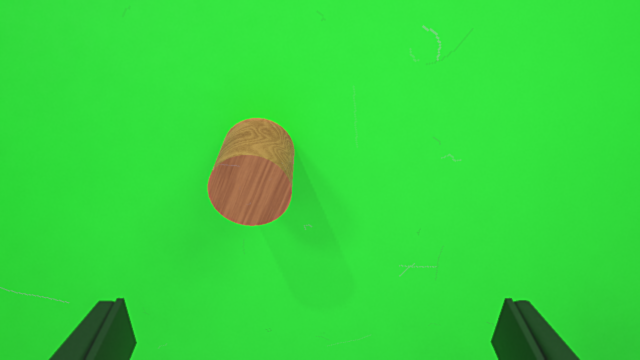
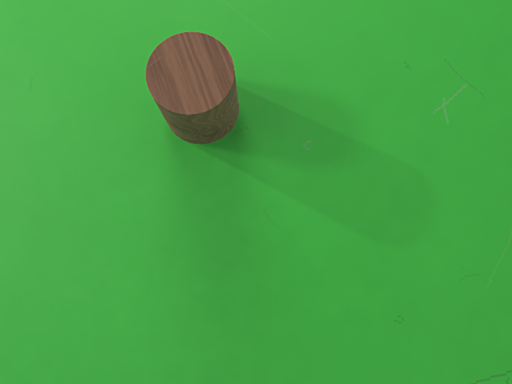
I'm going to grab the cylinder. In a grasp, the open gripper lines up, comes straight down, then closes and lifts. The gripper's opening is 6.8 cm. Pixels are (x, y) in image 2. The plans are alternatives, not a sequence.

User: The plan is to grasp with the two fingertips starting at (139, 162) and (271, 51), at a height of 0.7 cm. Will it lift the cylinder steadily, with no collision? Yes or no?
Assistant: Yes

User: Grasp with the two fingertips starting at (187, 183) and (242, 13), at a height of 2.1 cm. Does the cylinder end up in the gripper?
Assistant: Yes

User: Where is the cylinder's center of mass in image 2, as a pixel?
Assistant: (196, 92)

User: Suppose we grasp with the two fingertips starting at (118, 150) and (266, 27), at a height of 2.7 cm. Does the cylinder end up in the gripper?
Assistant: Yes

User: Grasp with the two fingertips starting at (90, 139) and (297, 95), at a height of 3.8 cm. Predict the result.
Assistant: The fingers miss it, and close on air.

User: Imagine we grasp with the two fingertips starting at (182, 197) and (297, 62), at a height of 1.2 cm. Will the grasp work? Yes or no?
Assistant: No

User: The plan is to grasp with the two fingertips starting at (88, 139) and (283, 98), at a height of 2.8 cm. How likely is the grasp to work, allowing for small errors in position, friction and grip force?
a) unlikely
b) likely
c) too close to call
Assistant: c
